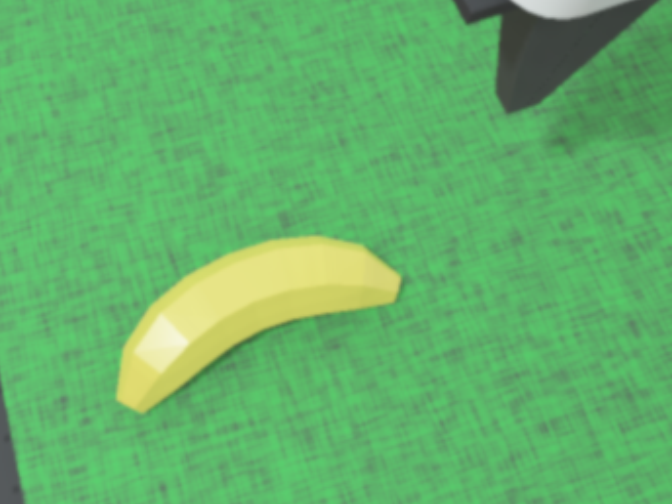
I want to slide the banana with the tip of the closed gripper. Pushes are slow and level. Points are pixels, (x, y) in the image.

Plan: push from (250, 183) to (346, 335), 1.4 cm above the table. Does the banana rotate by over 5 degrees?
Yes.
